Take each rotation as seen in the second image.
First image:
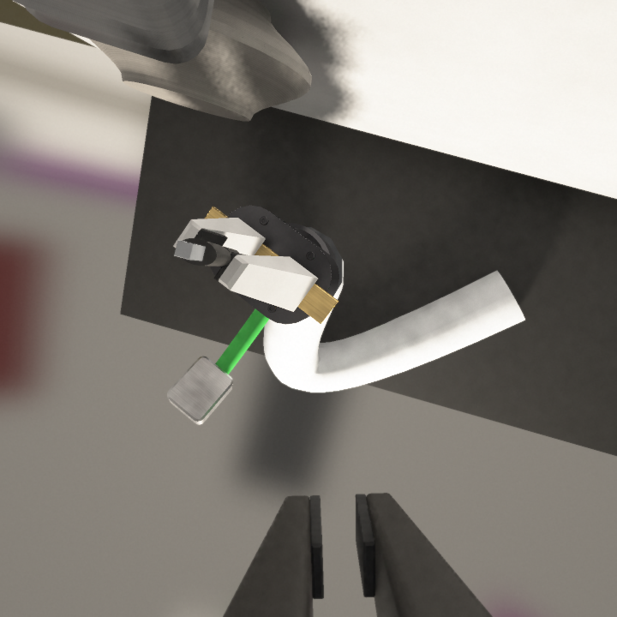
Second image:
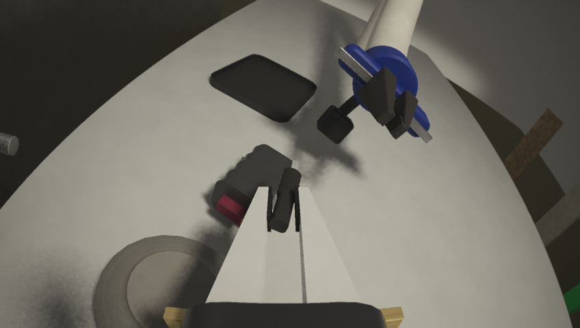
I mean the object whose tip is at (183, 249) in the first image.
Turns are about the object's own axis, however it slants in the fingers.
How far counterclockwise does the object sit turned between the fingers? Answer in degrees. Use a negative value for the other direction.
-22
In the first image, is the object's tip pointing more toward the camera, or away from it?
Toward
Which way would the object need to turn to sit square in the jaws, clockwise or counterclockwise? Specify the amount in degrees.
Counterclockwise, 22 degrees
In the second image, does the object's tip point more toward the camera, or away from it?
Away
